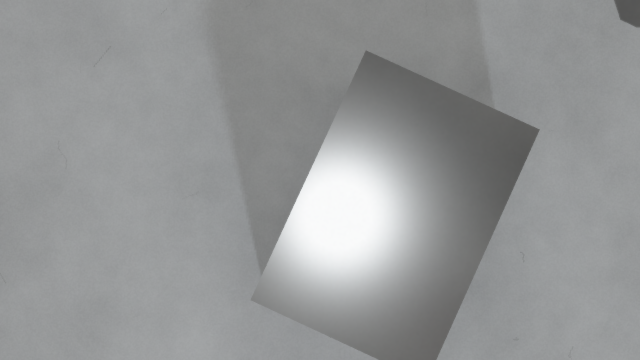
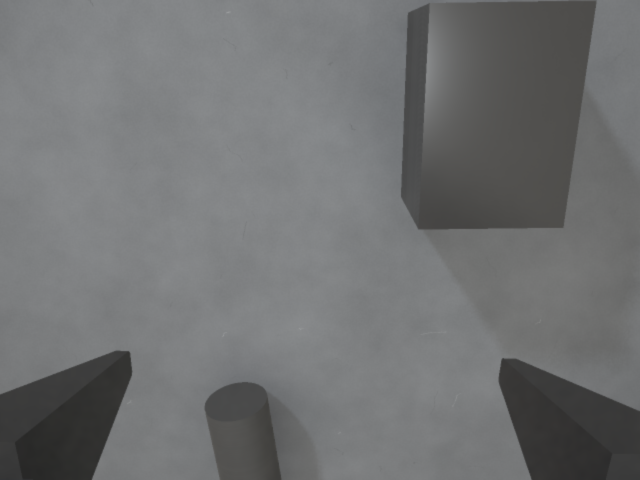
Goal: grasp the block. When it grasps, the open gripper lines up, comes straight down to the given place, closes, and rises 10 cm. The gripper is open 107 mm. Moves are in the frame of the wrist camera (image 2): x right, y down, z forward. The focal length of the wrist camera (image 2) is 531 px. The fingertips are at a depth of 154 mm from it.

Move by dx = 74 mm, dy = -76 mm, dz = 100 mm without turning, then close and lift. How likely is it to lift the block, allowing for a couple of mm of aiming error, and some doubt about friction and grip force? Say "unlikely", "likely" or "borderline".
likely
